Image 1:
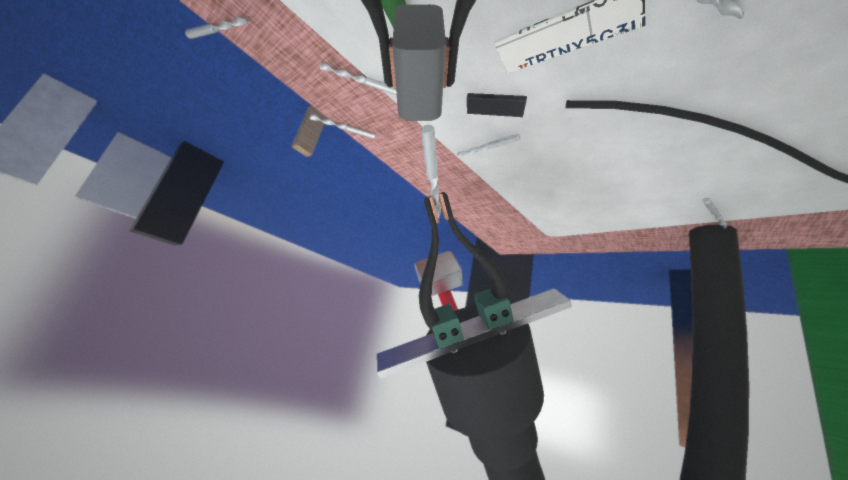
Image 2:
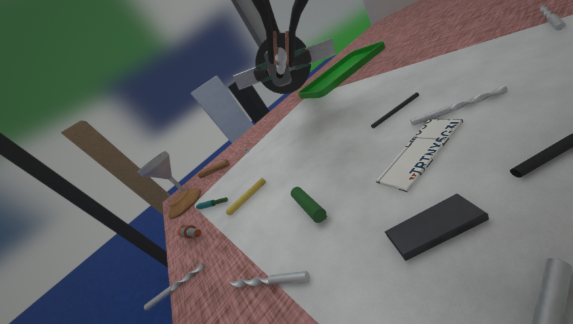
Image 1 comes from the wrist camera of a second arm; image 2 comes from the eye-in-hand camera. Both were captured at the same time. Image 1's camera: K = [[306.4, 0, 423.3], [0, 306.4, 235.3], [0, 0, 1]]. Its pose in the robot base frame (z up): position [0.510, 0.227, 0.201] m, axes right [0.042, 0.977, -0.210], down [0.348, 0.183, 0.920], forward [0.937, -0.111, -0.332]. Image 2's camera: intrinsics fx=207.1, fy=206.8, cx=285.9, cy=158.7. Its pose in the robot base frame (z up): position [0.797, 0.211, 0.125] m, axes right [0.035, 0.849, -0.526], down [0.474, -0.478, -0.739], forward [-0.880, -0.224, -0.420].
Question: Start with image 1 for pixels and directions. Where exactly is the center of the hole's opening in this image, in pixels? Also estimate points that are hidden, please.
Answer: x=420, y=88
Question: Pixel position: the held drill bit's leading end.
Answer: x=427, y=128
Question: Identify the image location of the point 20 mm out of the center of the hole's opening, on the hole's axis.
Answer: x=420, y=129
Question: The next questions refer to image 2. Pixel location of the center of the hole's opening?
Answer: x=279, y=74
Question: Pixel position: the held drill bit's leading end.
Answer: x=280, y=70
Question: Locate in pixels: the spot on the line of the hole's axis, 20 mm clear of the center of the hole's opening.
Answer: x=277, y=72
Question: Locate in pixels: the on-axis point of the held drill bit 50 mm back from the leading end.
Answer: x=281, y=60
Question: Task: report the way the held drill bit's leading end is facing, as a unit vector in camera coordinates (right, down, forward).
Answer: [-0.03, -0.31, 0.95]
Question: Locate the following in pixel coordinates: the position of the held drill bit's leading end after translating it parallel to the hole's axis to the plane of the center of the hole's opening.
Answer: x=283, y=72
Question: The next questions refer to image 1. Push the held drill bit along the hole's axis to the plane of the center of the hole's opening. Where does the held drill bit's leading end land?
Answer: x=428, y=89
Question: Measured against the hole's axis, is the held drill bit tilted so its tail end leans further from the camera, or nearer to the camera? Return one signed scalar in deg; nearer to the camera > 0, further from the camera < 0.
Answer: -2
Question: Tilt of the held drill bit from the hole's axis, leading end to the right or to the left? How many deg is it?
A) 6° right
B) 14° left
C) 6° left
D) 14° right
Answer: C
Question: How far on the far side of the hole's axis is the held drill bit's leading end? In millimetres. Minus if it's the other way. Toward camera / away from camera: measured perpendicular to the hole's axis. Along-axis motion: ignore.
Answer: -1
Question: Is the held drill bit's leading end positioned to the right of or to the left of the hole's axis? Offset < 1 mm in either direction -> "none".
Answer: Right
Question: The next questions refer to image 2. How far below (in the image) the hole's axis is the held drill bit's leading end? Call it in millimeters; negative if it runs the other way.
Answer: -2
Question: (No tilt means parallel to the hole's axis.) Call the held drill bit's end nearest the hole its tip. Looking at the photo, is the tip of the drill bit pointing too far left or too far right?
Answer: It's pointing too far left.
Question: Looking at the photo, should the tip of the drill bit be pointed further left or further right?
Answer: It should be pointed further right.
